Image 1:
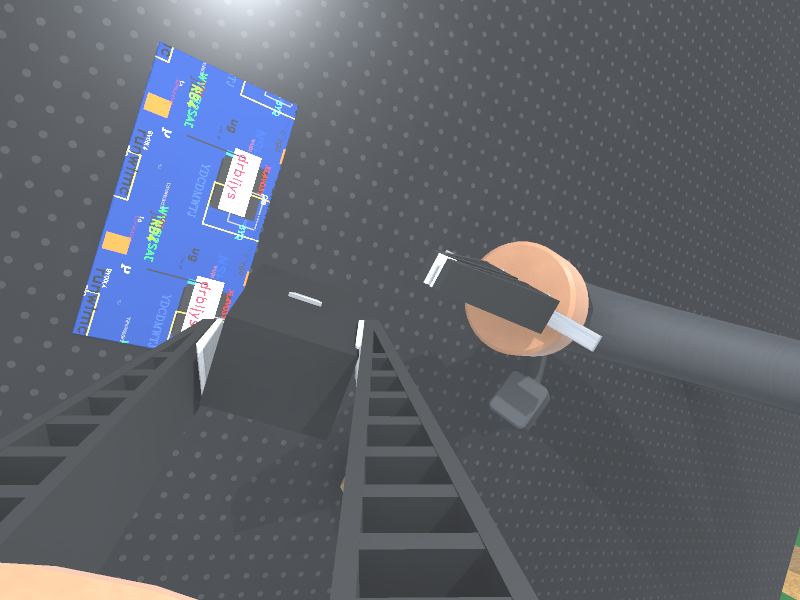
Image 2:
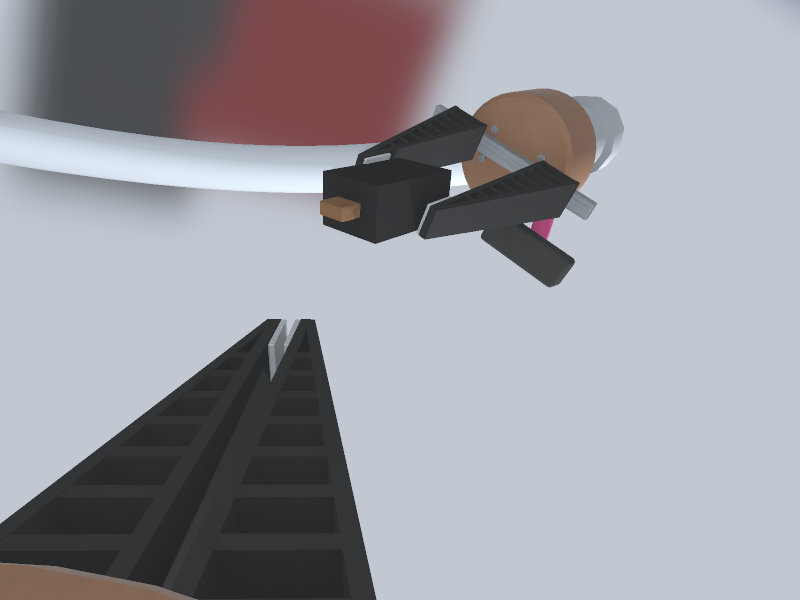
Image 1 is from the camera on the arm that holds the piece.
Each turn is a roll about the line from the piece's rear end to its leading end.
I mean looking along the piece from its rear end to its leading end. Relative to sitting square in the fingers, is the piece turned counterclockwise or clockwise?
clockwise
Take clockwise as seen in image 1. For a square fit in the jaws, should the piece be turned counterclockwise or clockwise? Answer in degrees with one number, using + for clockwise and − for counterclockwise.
-20
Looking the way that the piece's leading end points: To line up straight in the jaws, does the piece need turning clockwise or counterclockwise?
counterclockwise
